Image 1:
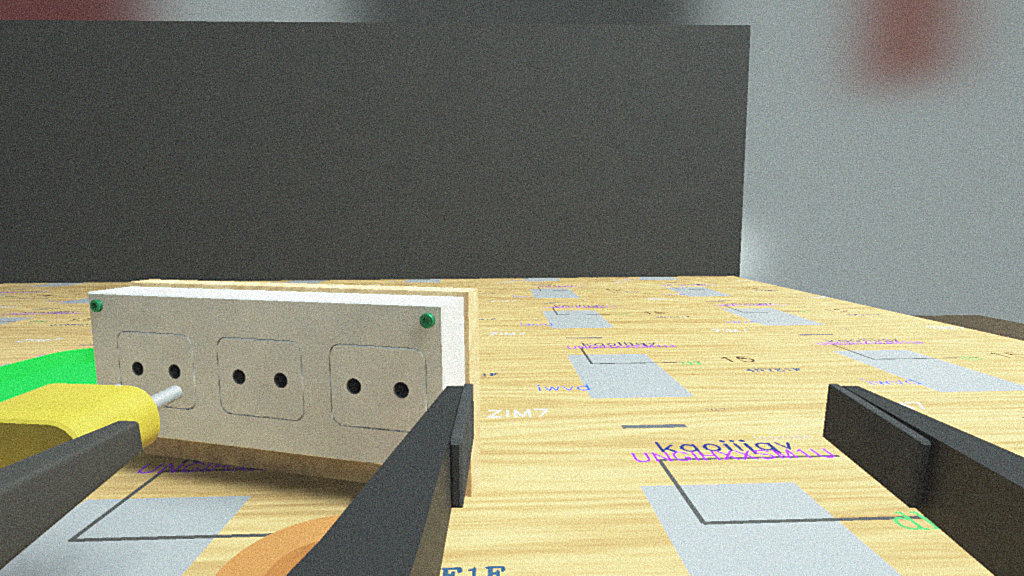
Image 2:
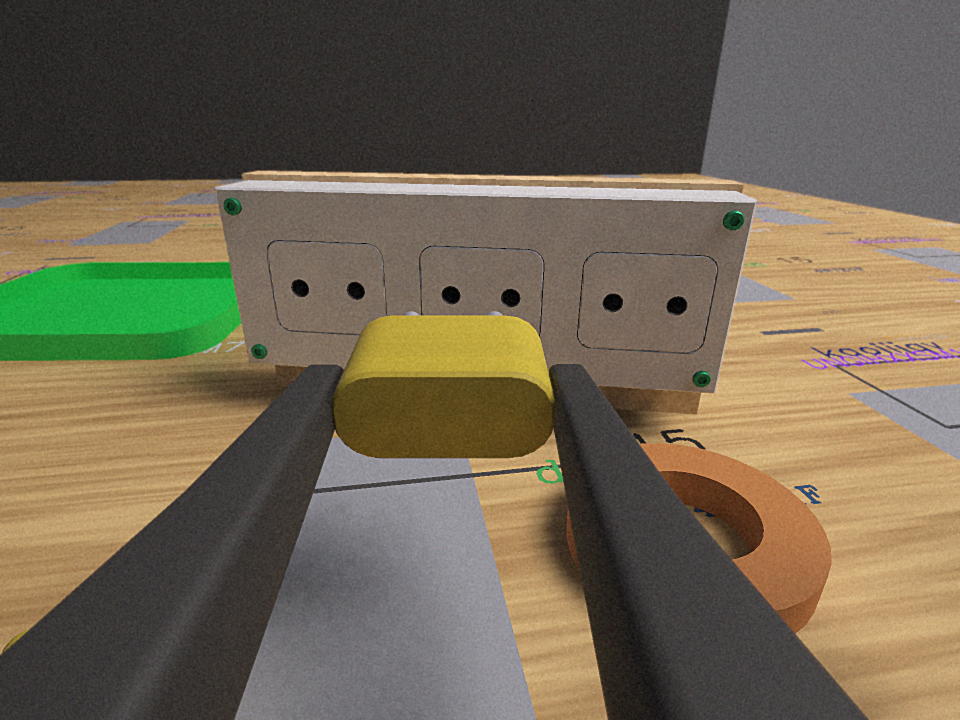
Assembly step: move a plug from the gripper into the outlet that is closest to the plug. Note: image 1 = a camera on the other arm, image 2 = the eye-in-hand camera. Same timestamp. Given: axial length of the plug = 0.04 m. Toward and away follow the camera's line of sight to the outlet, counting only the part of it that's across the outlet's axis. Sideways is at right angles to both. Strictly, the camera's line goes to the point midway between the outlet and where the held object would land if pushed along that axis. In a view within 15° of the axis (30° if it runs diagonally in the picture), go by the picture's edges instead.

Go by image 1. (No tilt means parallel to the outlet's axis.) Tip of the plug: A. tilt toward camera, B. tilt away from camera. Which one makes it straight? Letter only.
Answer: A

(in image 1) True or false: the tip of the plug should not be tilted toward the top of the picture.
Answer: True
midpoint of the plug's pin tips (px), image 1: x=148, y=390
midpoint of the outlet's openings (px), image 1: x=259, y=378
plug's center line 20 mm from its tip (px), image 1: x=89, y=418
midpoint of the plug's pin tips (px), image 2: x=453, y=319
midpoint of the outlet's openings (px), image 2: x=480, y=296
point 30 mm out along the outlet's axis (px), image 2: x=465, y=331
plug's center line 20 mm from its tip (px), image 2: x=449, y=360
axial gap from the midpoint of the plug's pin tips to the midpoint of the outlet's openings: 46.0 mm
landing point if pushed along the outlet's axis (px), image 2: x=479, y=267
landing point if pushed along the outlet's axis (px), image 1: x=257, y=354

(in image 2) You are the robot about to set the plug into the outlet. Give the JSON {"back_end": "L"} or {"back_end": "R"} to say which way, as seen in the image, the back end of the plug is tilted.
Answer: {"back_end": "R"}
